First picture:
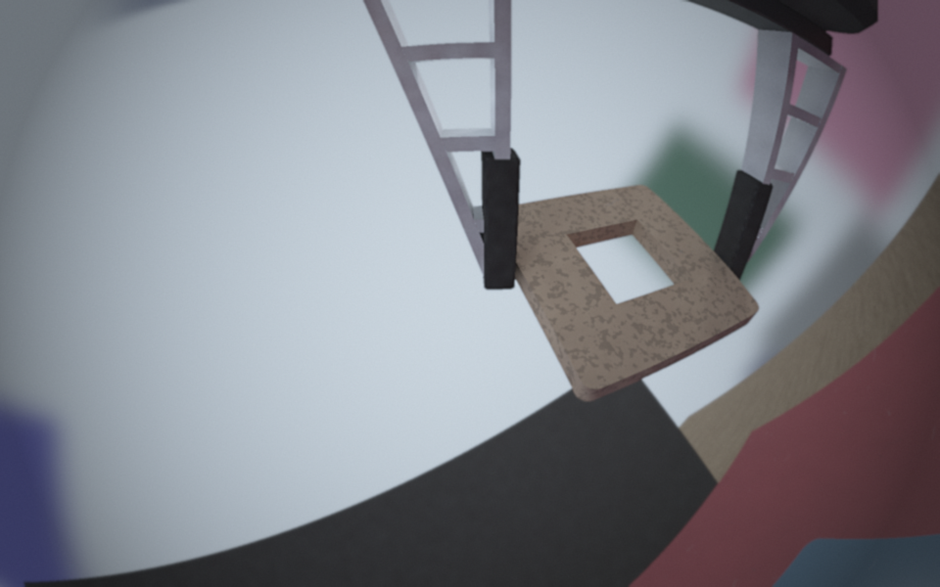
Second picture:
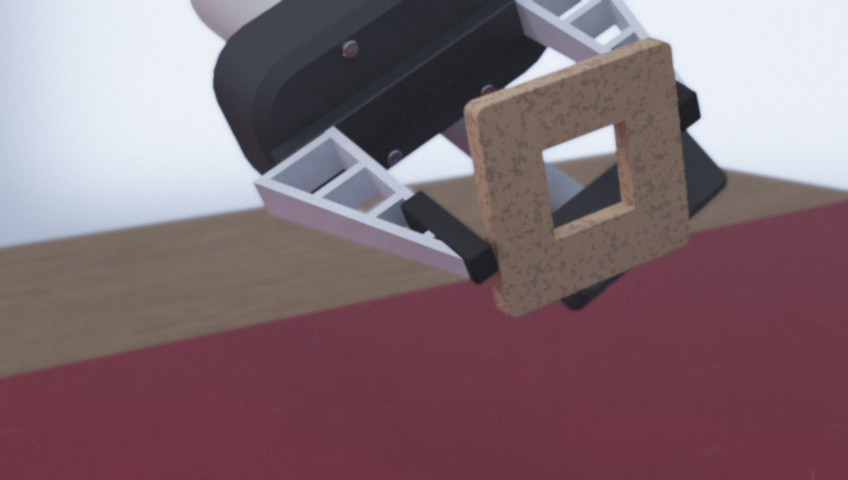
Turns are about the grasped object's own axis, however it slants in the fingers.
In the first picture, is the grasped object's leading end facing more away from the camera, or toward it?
Away
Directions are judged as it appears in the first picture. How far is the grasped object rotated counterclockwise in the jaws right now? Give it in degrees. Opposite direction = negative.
15
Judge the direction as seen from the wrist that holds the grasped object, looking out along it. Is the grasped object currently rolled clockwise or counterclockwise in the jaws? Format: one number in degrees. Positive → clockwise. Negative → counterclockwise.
-15
